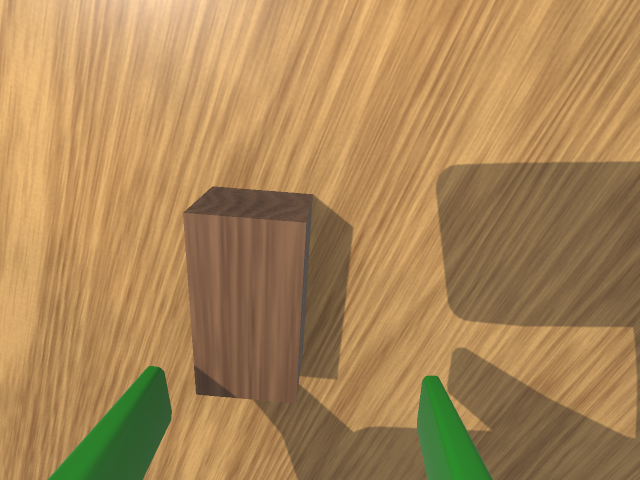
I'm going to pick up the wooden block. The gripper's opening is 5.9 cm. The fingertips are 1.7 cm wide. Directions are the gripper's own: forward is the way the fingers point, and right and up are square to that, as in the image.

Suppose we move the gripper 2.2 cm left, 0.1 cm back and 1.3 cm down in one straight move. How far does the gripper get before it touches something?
All the way
